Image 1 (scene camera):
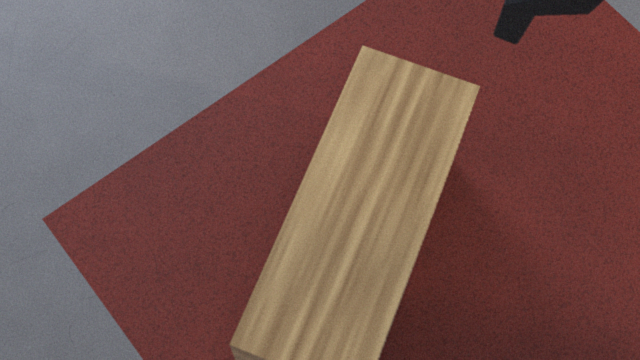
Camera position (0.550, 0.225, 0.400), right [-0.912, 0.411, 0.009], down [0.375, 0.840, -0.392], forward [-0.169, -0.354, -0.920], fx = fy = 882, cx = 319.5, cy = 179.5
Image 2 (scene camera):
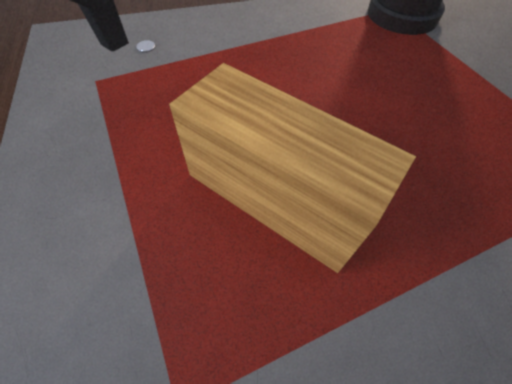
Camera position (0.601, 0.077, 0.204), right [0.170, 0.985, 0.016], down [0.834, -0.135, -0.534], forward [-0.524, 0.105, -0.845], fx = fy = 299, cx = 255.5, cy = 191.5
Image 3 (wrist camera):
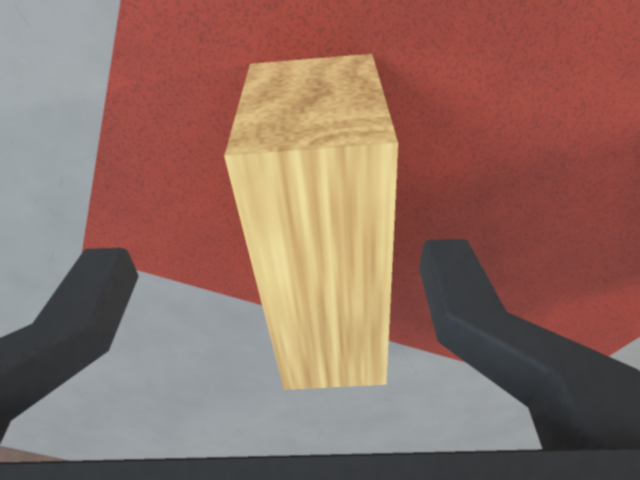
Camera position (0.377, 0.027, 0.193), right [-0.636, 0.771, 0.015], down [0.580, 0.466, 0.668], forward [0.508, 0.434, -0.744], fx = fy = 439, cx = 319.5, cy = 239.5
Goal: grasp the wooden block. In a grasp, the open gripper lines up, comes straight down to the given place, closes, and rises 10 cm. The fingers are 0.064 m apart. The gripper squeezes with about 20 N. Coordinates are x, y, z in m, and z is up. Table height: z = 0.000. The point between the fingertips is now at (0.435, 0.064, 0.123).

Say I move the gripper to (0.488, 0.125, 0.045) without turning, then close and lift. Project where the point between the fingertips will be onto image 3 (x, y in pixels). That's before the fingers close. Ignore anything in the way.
(324, 264)

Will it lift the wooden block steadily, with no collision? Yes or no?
Yes

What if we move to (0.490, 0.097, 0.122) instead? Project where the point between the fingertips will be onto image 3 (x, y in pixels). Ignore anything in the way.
(258, 399)

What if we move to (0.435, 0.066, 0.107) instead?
(287, 220)
